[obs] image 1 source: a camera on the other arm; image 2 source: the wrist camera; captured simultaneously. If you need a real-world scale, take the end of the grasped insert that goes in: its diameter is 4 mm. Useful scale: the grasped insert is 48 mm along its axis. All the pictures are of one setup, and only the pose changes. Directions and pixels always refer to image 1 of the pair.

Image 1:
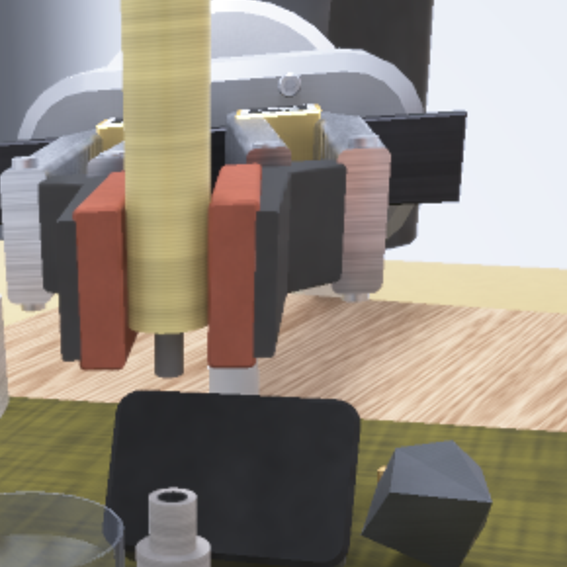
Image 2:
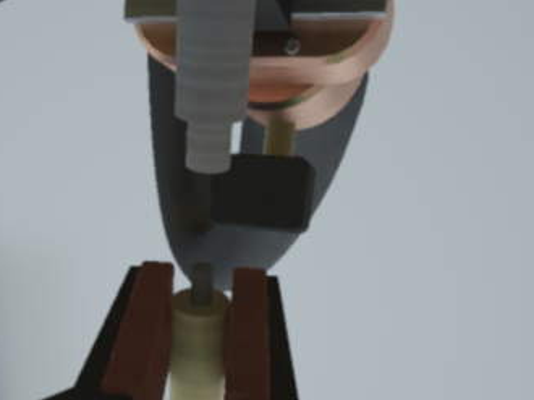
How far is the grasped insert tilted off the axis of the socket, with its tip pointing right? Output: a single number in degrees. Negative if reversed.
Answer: 0
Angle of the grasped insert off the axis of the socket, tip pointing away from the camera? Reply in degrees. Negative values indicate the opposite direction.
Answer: 0
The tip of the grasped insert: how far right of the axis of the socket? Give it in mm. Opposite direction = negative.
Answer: -0.3
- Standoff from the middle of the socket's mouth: 19.3 mm

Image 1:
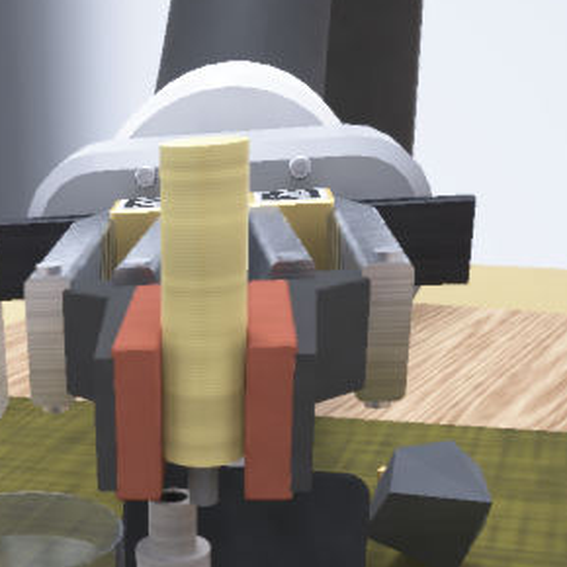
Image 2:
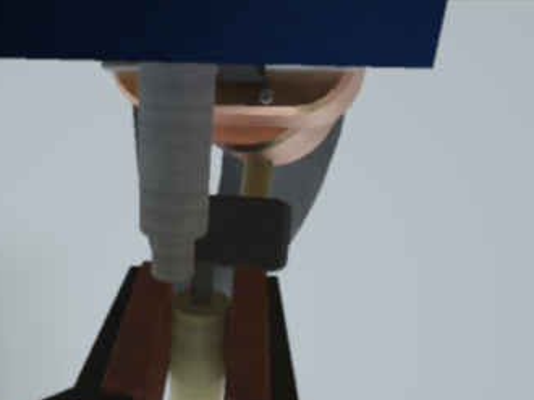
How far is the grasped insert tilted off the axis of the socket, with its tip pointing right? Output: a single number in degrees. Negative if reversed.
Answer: 0
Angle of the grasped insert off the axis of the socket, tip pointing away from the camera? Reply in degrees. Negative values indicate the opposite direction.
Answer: 0
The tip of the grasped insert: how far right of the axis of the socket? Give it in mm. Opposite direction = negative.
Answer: 4.4
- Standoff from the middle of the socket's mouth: 2.2 mm
